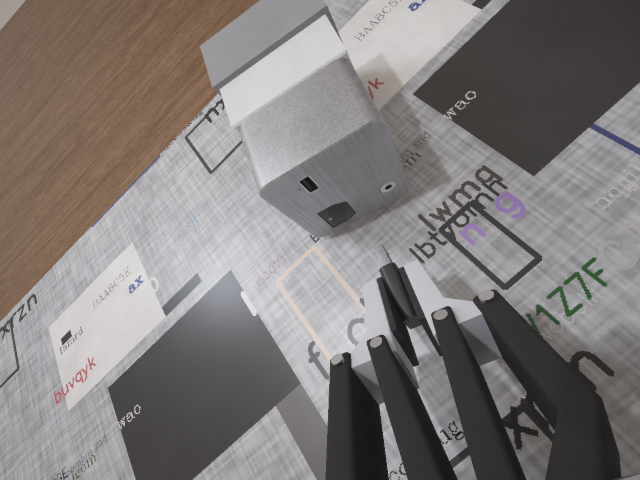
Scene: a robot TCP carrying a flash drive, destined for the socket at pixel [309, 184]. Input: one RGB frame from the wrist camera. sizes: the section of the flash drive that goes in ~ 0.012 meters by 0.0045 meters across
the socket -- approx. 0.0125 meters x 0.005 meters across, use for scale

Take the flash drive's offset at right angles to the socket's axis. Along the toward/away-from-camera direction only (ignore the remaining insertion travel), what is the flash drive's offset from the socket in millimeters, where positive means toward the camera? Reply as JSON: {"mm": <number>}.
{"mm": -24.1}
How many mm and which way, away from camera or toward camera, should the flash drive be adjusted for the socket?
24.1 mm toward the camera.
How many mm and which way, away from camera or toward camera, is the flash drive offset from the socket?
24.1 mm away from the camera.
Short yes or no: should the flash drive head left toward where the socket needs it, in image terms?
Yes
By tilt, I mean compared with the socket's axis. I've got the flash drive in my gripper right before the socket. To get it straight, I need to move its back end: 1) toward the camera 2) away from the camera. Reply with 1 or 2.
2
